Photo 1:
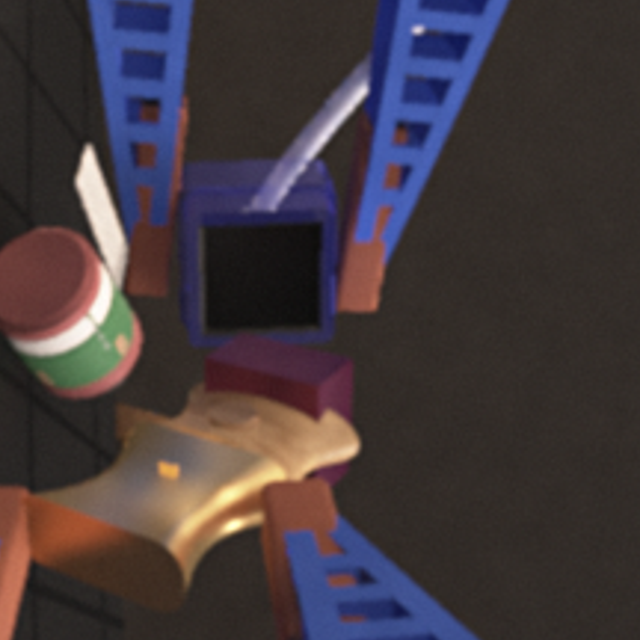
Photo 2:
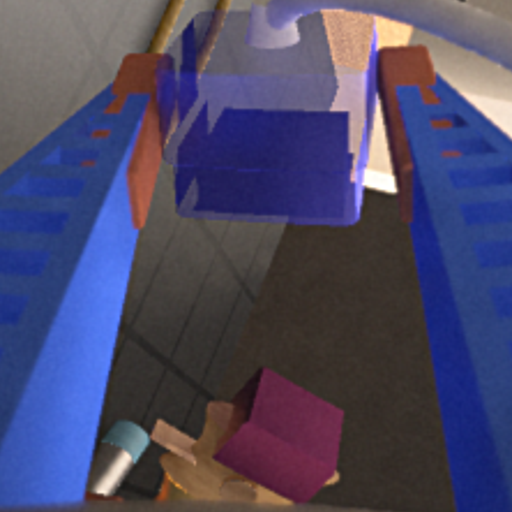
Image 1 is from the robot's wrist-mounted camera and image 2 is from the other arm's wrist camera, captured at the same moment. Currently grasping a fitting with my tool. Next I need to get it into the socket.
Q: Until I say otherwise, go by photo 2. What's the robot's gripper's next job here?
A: Swing the fitting's rear end 35° right and 2° toward the camera, pivoting on its tip. Shift the fitting 1.9 mm left and 2.3 mm away from the camera. Then slide it straight in.
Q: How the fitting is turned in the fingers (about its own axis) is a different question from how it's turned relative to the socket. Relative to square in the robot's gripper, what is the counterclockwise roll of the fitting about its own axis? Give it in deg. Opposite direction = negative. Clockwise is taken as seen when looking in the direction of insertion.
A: -1
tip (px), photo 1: (298, 399)
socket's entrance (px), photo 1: (260, 279)
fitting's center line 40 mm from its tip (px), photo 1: (139, 521)
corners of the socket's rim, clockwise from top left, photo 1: (202, 229), (317, 225), (317, 328), (205, 332)
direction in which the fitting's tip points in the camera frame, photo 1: [0.57, -0.19, 0.80]
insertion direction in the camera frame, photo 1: [0.00, -0.27, 0.96]
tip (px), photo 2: (298, 416)
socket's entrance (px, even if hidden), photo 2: (277, 182)
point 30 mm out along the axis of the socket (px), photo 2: (284, 334)
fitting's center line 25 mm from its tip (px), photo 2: (224, 493)
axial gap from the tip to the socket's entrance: 47.2 mm
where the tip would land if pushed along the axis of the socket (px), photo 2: (290, 188)
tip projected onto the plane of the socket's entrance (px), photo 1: (273, 269)
